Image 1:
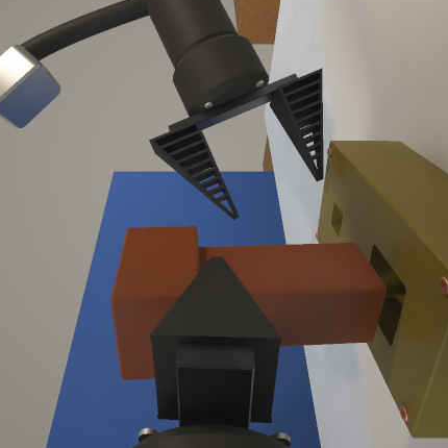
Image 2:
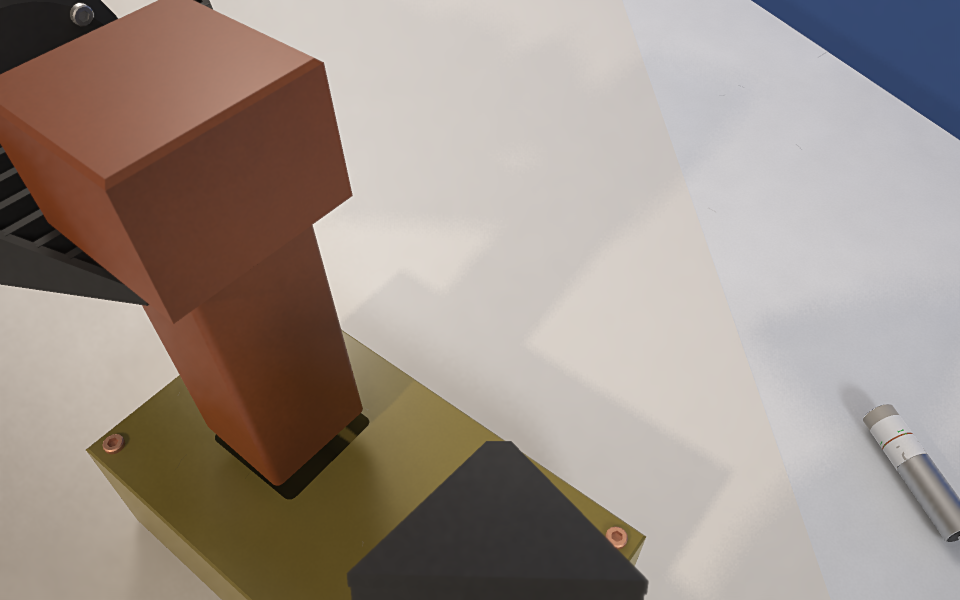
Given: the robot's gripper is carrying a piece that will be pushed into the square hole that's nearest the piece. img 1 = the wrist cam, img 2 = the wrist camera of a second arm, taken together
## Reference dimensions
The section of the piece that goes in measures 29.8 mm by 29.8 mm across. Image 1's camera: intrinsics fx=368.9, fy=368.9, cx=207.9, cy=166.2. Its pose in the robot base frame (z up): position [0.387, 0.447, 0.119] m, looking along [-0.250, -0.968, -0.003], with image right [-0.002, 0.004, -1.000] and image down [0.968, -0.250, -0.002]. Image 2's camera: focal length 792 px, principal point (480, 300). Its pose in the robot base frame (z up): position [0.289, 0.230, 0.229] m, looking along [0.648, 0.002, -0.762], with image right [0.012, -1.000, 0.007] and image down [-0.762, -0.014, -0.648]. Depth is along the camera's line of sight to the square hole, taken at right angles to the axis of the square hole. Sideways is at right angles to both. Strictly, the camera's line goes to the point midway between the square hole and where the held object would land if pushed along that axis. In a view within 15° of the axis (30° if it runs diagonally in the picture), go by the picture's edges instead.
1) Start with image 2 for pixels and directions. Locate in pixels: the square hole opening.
(292, 429)

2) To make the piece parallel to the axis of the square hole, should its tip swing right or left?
left

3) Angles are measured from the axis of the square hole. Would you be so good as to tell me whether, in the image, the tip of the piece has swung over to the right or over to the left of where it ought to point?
It has swung 2.1° over to the right.

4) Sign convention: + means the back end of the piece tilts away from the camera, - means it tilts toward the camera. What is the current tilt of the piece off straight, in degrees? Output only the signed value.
+3.0

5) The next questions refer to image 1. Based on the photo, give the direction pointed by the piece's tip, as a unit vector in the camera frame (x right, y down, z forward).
[1.00, -0.01, 0.06]

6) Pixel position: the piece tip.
(362, 290)

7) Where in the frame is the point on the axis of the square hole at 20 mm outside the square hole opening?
(335, 292)

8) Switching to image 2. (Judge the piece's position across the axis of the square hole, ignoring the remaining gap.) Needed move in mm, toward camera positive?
-1 mm

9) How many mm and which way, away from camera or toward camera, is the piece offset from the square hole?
1 mm toward the camera.

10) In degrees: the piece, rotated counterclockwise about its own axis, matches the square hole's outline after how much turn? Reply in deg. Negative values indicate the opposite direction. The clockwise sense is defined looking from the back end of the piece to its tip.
2.4

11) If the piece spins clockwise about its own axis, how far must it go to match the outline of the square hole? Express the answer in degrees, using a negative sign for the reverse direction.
-2.4

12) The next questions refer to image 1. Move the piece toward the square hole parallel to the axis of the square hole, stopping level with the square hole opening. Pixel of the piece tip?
(382, 290)

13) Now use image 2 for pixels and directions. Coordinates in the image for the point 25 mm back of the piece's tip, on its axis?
(261, 356)

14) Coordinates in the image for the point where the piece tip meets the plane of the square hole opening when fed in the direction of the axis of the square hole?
(290, 432)

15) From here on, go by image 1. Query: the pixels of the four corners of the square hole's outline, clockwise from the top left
(373, 242), (407, 289), (391, 348), (362, 295)

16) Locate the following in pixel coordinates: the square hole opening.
(382, 292)

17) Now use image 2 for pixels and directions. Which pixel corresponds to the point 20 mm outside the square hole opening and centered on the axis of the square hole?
(278, 387)

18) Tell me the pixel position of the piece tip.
(285, 415)

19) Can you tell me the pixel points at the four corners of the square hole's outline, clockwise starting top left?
(211, 437), (295, 364), (372, 421), (290, 502)
